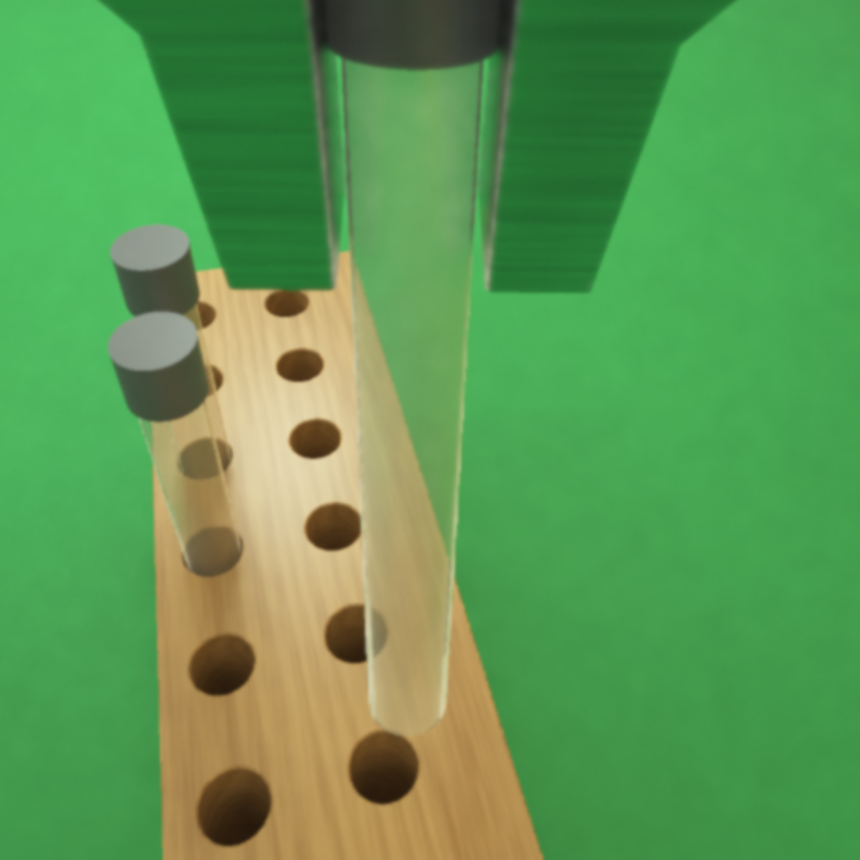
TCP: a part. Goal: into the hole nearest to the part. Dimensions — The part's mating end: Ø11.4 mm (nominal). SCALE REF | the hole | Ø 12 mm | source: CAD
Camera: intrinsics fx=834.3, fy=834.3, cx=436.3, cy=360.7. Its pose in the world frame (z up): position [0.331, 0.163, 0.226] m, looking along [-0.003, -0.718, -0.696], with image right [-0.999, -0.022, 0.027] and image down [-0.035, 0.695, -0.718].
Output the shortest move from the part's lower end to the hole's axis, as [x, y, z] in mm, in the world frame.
[4.0, -0.9, 0.0]
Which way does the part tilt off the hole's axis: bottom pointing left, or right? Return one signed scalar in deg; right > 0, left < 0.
0
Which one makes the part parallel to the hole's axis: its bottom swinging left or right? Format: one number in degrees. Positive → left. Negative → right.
0
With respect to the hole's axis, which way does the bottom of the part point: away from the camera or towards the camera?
towards
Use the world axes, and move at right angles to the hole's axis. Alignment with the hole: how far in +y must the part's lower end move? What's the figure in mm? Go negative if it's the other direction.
-0.9
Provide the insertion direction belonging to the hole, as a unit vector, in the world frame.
[0.00, 0.00, -1.00]
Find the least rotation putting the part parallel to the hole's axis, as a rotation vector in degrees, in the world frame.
[-7, 0, 0]
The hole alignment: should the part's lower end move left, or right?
left
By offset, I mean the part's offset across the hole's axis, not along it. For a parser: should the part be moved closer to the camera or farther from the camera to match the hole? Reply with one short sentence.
It should be moved farther from the camera.
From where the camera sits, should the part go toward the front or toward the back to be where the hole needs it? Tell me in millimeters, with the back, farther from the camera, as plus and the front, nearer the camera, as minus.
+1.2 mm
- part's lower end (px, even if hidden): (407, 702)
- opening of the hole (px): (384, 766)
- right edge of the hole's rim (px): (418, 764)
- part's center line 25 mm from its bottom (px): (408, 597)
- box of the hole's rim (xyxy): [349, 731, 418, 803]
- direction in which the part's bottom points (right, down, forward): [-0.03, 0.80, 0.60]
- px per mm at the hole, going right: 5.8
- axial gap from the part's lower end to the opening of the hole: 27.5 mm
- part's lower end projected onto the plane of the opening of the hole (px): (407, 772)
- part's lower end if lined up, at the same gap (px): (380, 696)
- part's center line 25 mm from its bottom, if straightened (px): (408, 617)
